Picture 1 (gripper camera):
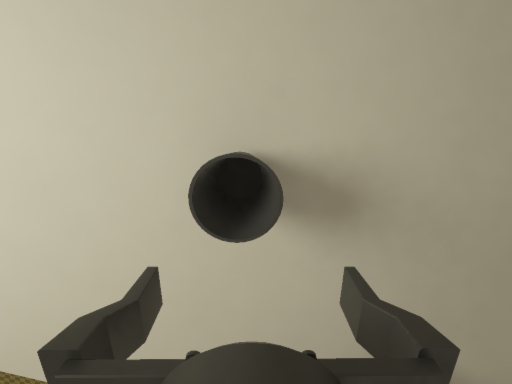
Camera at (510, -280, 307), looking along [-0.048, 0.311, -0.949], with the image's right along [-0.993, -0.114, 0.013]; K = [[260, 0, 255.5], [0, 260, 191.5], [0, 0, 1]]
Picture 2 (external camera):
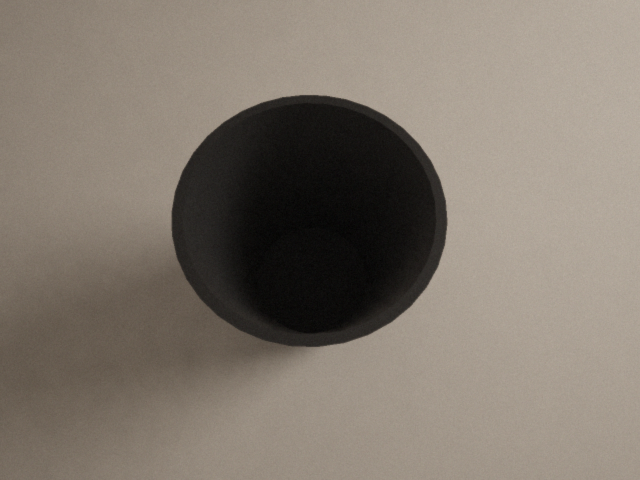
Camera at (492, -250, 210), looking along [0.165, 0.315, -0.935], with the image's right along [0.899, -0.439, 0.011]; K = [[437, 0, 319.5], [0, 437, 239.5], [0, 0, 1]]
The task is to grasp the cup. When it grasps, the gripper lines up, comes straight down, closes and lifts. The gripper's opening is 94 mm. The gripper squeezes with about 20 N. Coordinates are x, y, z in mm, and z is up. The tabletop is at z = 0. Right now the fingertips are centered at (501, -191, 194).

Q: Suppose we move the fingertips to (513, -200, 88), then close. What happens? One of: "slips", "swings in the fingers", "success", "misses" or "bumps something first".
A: misses

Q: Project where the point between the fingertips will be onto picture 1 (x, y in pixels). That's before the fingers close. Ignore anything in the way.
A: (240, 198)

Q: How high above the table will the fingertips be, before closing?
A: 88 mm
